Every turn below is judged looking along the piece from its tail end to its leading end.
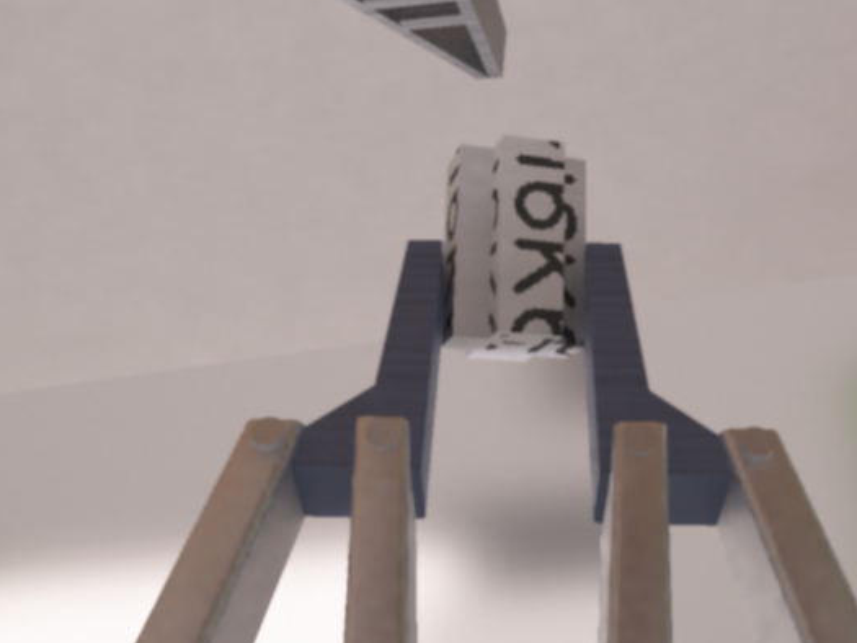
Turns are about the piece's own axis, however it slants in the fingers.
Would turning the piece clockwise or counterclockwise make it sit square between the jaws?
counterclockwise
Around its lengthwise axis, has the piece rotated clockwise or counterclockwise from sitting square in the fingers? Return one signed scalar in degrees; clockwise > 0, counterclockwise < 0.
15
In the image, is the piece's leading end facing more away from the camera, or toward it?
away
